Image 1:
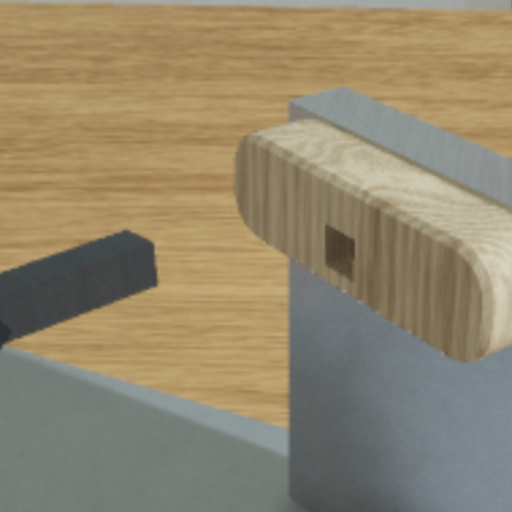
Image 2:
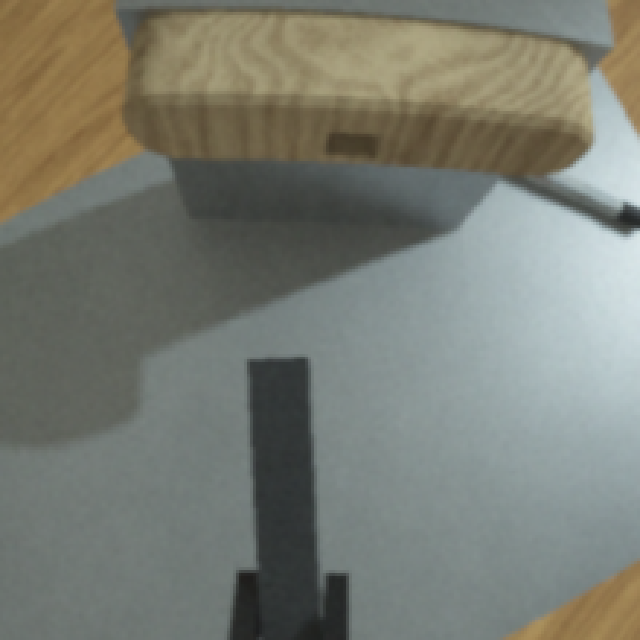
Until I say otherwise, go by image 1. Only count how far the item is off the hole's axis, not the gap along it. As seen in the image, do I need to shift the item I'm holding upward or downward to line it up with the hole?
downward
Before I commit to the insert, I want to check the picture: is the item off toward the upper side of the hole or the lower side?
It's off toward the upper side in the picture.
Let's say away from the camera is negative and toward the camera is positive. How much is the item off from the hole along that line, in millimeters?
-7 mm
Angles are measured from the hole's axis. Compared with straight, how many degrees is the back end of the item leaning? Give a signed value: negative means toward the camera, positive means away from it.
-3.2°
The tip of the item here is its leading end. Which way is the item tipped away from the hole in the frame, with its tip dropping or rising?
rising
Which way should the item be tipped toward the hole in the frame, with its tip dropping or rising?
dropping
